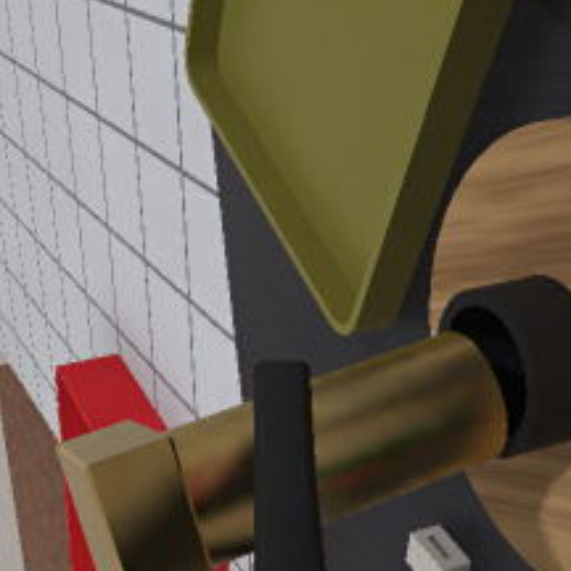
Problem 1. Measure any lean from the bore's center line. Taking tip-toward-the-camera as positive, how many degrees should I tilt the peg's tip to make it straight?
-5 degrees
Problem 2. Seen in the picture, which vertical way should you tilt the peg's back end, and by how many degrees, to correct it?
Up, 6°
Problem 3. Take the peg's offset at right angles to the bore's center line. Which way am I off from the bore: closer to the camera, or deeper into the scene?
Deeper into the scene.
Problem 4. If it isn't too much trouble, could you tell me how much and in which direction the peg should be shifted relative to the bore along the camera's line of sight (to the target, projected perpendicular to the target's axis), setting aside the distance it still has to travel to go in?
1.7 mm toward the camera
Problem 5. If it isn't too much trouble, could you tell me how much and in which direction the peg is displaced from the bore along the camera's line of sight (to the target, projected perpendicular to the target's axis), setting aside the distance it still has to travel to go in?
1.7 mm away from the camera
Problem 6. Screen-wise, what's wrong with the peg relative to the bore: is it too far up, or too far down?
It's too far down on the screen.
